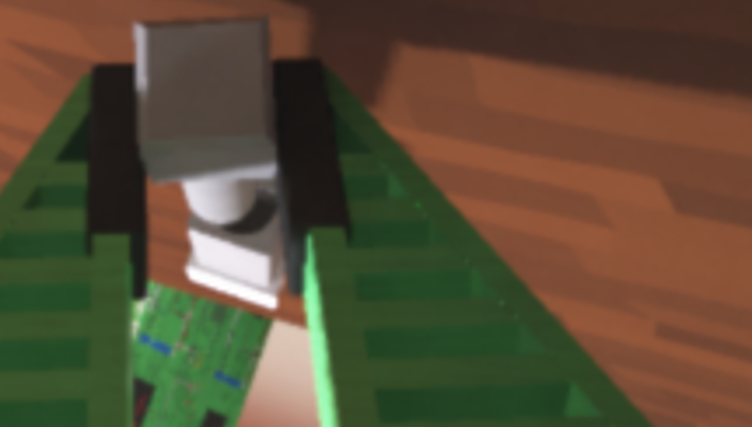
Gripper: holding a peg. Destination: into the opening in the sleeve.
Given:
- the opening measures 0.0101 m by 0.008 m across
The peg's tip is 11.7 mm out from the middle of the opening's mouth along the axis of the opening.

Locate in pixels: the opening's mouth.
(243, 201)

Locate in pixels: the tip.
(221, 189)

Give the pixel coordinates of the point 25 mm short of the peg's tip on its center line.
(214, 147)

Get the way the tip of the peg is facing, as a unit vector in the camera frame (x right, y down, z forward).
[0.06, 0.18, 0.98]

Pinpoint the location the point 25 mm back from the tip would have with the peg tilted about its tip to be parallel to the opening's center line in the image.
(214, 147)

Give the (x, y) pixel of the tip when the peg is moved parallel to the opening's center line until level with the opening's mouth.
(224, 205)

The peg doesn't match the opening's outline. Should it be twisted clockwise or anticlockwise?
clockwise

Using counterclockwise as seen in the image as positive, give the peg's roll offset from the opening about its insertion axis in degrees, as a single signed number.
22

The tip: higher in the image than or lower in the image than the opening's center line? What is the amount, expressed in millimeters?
0.6 mm lower

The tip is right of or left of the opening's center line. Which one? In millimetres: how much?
2.8 mm left

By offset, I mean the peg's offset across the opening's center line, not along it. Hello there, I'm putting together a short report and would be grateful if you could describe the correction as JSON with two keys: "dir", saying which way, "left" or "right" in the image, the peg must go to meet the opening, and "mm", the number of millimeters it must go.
{"dir": "right", "mm": 2.8}
